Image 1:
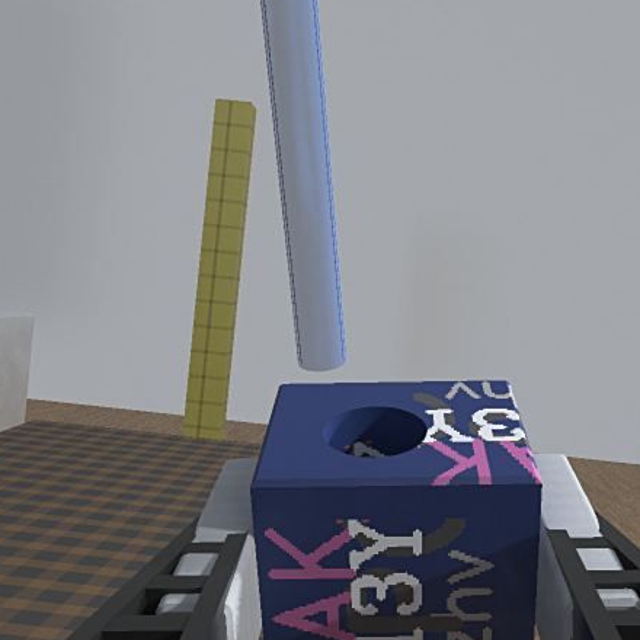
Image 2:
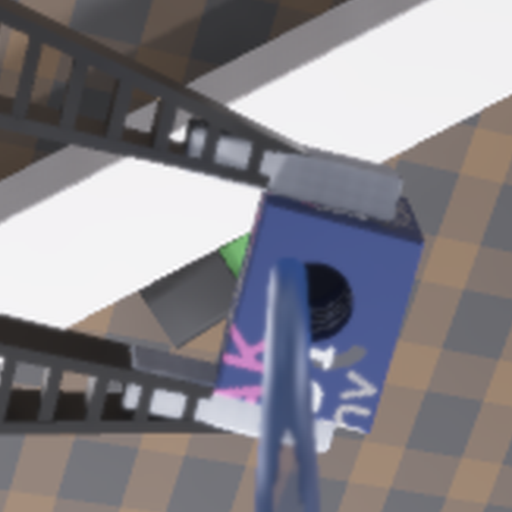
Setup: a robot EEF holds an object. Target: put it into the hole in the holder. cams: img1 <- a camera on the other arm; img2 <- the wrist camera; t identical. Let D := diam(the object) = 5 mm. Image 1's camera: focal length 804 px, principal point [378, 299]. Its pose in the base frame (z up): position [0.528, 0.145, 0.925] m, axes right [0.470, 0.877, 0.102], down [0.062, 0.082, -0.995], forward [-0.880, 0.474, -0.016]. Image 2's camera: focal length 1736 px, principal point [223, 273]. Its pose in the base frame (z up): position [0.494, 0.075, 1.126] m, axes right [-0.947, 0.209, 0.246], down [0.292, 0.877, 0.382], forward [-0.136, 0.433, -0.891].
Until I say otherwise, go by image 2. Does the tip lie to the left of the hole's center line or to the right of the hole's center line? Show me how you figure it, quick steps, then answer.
Tip at [288, 275], hole at [312, 302]
Gap along the axis ≈ 10.9 mm
Pushed straight in, it lands at [288, 259]
Its miss has a component of 24.7 px left
Scale that way ≈ 7.0 px/mm
Offset = 24.7 / 7.0 = 3.5 mm
Final answer: left
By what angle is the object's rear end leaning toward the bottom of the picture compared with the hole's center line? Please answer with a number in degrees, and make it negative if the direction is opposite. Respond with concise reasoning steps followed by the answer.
Tip at [288, 275]
50 mm back along its center line: [288, 350]
If it were straight, that would be at [287, 367]
The difference has a component of 17.3 px toward the top of the picture
At about 8.96 px/mm, that's 17.3 / 8.96 = 1.9 mm
Its rear end leans asin(1.9 / 50) = 2° that way, so its tip points toward the bottom of the picture
Final answer: -2
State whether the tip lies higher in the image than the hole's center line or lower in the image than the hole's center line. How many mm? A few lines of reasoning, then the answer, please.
Tip at [288, 275], hole at [312, 302]
Gap along the axis ≈ 10.9 mm
Pushed straight in, it lands at [288, 259]
Its miss has a component of 42.2 px toward the top of the picture
Scale that way ≈ 6.85 px/mm
Offset = 42.2 / 6.85 = 6.2 mm
Final answer: 6.2 mm higher
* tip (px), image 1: [322, 361]
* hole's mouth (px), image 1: [375, 430]
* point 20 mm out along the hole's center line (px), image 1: [370, 261]
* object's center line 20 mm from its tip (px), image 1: [304, 167]
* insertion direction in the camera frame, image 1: [0.02, 0.94, 0.34]
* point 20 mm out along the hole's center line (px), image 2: [314, 334]
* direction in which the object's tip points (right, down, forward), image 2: [0.04, -0.16, 0.99]
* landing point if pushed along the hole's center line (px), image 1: [327, 453]
